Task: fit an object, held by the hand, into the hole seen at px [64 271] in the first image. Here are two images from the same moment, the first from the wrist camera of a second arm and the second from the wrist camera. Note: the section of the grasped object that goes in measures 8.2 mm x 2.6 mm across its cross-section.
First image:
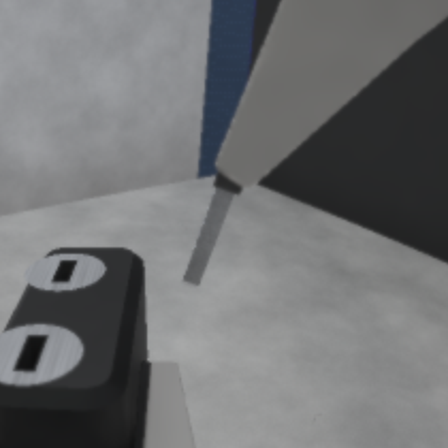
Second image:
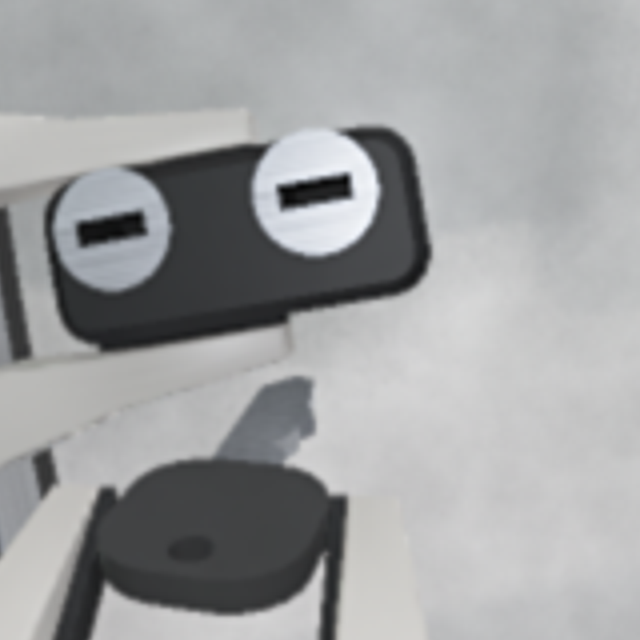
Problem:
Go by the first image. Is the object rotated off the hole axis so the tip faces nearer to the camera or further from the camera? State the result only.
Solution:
further
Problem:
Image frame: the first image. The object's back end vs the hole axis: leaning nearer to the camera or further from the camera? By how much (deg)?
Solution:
nearer, 14.9°
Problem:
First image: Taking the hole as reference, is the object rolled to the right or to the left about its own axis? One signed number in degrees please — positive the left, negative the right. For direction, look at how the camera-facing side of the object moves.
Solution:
10.2
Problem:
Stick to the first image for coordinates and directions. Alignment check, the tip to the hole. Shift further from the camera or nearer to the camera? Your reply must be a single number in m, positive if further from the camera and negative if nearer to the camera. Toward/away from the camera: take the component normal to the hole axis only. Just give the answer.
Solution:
0.007
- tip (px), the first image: [190, 281]
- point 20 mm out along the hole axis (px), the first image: [54, 159]
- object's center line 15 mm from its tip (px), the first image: [218, 206]
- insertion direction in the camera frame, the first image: [0.00, 0.91, 0.41]
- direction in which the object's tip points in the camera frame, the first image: [-0.26, 0.77, 0.58]
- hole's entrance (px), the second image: [315, 191]
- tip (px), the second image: [304, 387]
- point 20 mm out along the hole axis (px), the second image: [295, 181]
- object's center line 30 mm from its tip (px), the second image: [216, 530]
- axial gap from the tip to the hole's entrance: 0.001 m
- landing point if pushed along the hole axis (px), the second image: [305, 386]
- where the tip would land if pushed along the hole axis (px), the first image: [190, 285]
